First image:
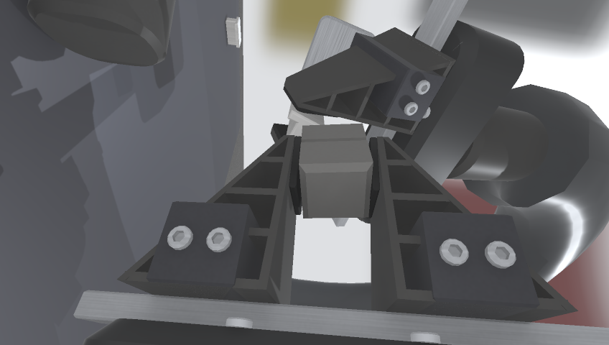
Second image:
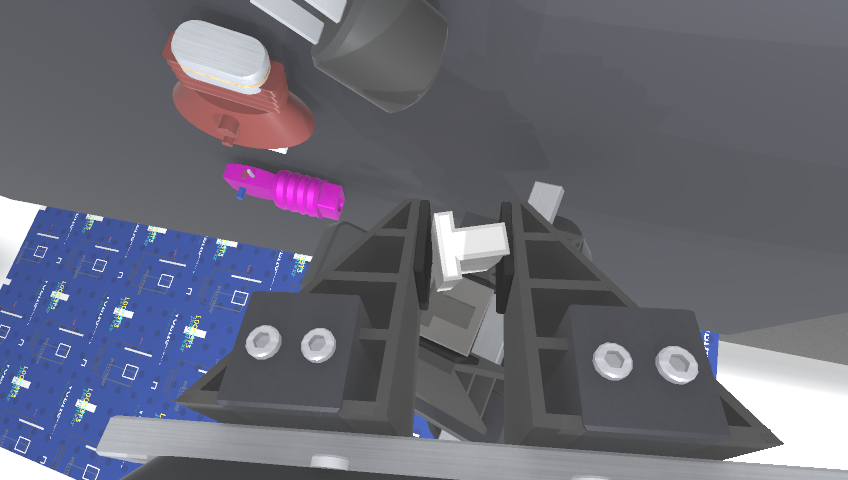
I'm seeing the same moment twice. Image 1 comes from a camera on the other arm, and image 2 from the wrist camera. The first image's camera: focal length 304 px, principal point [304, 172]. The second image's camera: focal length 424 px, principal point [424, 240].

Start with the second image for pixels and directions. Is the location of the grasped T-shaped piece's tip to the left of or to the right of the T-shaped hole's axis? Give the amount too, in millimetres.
Right, 3 mm

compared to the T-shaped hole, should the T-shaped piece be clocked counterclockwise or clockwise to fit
clockwise

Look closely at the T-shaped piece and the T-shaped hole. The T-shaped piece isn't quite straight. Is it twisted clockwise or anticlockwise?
anticlockwise

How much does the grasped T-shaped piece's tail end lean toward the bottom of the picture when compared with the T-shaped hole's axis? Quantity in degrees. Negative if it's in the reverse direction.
+1

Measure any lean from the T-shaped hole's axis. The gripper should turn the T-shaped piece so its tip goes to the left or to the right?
So the tip goes to the right.

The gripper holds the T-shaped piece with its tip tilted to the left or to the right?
The tip is tilted to the left.

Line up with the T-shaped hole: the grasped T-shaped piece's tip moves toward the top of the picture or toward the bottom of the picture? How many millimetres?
Down, 11 mm

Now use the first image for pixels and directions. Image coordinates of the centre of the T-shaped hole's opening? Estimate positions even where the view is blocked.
[332, 149]

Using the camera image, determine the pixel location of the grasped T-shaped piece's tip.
[299, 134]

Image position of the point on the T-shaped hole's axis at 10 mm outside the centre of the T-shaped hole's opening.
[331, 135]

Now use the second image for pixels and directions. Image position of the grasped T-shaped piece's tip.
[458, 262]

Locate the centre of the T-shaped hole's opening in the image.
[448, 308]

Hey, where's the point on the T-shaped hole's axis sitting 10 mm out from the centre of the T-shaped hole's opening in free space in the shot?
[446, 306]

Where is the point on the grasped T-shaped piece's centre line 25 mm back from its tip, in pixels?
[471, 244]

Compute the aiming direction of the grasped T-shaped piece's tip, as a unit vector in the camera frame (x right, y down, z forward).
[-0.02, 0.19, 0.98]

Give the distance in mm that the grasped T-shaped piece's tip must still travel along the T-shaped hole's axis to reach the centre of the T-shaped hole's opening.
8 mm

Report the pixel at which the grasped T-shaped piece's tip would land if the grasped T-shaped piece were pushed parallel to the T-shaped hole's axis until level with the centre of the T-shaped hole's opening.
[458, 267]

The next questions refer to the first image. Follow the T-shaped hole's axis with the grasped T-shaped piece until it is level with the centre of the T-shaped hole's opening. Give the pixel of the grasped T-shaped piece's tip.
[298, 146]

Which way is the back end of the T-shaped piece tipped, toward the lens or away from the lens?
Away from the lens

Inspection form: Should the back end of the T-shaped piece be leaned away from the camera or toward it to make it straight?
The back end should be leaned 6° toward the camera.

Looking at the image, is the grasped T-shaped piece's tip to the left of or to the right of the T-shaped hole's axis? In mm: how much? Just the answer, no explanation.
Left, 11 mm
